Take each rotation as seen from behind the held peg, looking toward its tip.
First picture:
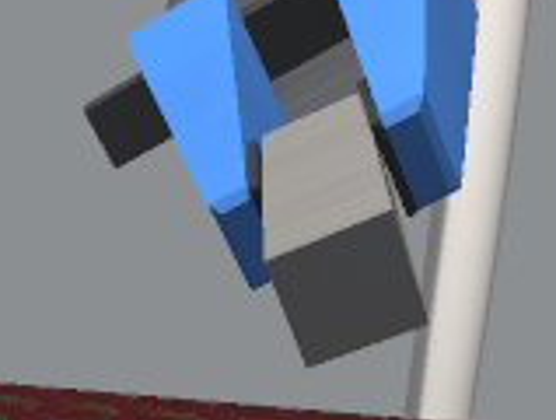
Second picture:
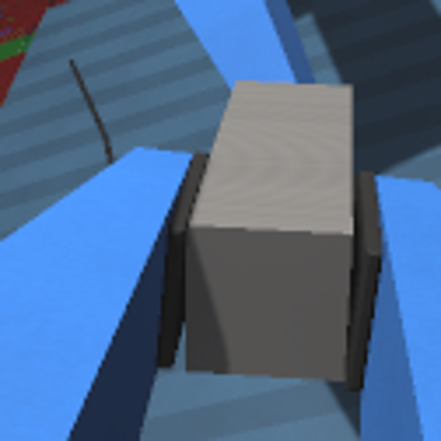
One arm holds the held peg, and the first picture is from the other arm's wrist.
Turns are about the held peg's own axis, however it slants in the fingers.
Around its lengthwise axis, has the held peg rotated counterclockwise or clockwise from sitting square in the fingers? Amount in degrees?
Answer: counterclockwise, 4°
